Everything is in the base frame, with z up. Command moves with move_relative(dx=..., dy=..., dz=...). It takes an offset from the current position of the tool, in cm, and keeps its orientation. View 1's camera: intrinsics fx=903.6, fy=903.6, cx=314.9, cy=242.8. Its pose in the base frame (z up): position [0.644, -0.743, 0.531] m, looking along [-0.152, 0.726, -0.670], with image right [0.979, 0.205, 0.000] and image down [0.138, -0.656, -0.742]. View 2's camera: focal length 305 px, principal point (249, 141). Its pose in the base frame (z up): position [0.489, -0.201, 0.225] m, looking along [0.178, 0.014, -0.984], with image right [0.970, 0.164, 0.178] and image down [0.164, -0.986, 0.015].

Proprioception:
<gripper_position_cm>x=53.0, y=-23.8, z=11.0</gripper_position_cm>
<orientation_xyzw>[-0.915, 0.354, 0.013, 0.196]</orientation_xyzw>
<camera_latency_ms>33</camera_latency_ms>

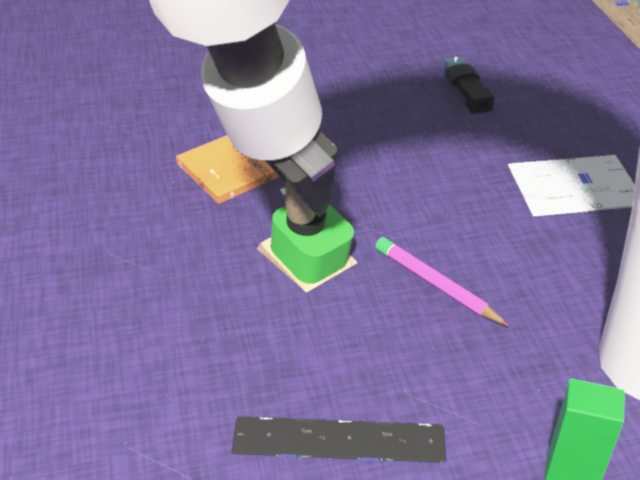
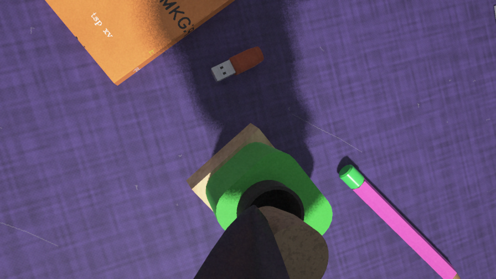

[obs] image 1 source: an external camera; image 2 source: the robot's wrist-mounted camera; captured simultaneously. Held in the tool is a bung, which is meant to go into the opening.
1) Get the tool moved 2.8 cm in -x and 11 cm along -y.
move_relative(dx=-2.8, dy=-11.0, dz=0.0)

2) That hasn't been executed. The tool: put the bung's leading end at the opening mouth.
move_relative(dx=0.4, dy=0.4, dz=-0.1)
